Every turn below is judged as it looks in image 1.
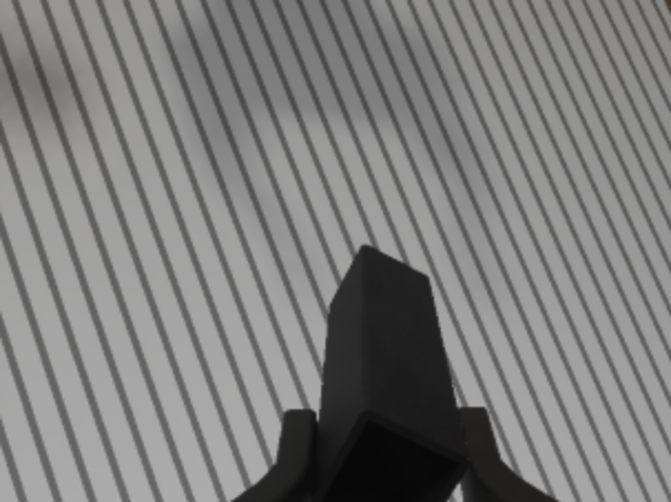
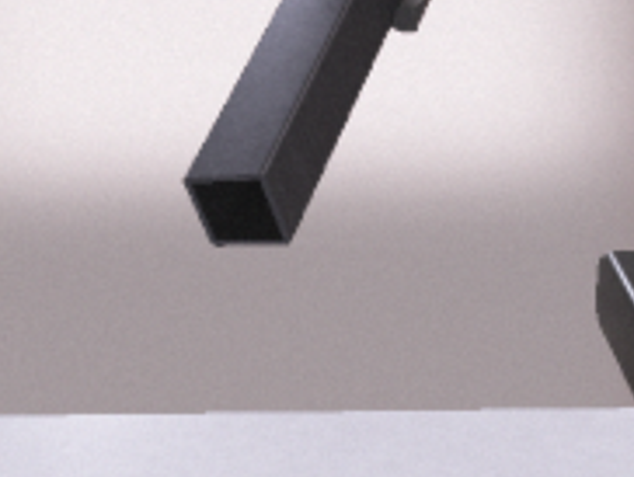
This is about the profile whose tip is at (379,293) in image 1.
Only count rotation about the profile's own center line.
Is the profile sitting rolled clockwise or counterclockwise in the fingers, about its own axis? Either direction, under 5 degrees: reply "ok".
Clockwise
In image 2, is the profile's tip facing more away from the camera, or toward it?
Toward
